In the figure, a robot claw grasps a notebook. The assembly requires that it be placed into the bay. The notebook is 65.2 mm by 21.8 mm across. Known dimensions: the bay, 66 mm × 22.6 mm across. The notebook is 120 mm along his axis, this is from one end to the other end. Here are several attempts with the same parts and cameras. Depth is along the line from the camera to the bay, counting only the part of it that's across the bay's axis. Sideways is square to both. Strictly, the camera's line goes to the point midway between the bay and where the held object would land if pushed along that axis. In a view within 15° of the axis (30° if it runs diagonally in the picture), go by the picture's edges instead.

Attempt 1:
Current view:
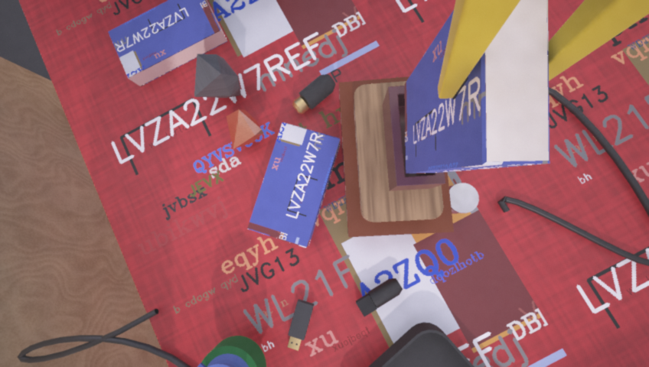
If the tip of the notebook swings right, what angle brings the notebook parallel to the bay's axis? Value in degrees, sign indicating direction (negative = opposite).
0.7
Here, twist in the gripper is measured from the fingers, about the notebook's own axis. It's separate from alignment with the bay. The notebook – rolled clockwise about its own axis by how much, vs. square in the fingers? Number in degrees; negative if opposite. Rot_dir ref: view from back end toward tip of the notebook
0.0
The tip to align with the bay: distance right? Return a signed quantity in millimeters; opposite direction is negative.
0
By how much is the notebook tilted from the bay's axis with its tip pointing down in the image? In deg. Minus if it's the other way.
-7.4
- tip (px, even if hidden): [419, 128]
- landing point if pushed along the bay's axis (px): [415, 133]
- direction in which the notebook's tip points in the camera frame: [0.06, -0.01, 1.00]

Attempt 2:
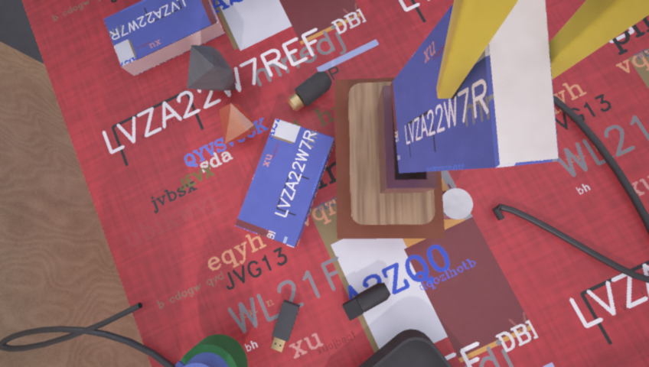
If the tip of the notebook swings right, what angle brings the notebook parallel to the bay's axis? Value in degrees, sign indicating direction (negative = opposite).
5.2
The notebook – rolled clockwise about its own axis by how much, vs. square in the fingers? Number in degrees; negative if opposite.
-4.7
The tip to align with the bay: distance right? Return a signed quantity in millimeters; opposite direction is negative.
1
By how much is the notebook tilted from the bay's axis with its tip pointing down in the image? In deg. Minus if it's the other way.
-8.0
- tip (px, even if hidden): [408, 127]
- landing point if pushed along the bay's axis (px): [407, 129]
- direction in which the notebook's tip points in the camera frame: [-0.02, -0.02, 1.00]

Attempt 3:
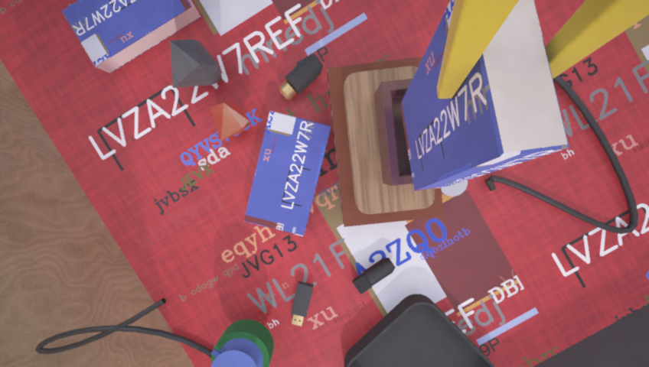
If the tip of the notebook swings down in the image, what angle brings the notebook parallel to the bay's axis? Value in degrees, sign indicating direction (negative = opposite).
-10.2
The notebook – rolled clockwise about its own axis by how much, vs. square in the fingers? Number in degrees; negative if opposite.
-6.8
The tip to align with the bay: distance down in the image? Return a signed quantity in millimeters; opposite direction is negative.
-12
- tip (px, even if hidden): [421, 145]
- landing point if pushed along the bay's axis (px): [417, 146]
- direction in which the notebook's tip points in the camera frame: [0.07, 0.12, 0.99]

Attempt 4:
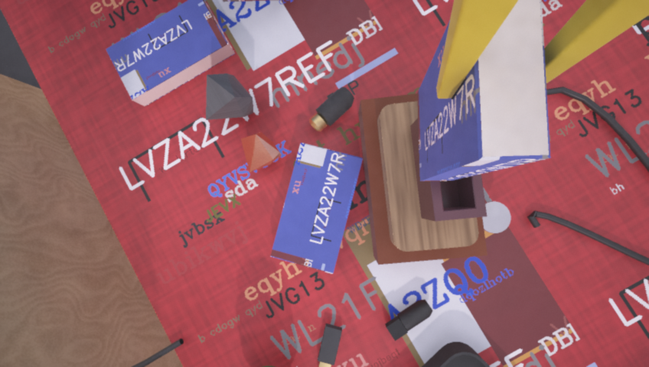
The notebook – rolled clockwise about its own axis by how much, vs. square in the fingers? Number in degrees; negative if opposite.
0.0
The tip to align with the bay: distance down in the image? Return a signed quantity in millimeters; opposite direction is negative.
24
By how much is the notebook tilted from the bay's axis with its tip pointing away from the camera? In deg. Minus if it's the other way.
4.8
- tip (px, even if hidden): [433, 136]
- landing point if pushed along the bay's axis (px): [433, 136]
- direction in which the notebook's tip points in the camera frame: [0.15, 0.05, 0.99]

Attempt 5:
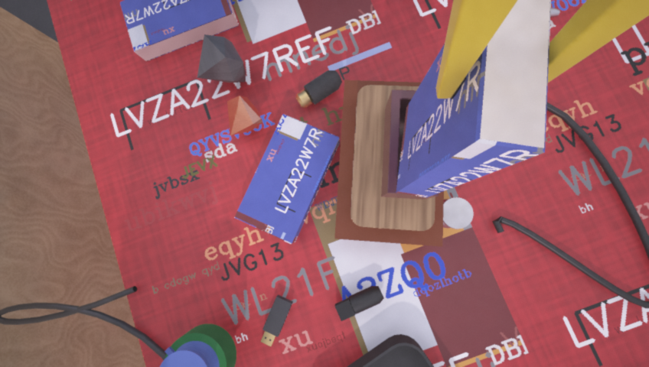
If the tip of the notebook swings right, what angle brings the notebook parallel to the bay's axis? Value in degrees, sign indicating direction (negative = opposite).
2.5
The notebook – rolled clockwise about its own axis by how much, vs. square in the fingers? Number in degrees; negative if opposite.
9.6
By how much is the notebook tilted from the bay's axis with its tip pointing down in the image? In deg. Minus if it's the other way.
2.8
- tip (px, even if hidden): [416, 151]
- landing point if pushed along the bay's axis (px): [414, 152]
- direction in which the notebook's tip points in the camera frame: [0.02, 0.17, 0.99]
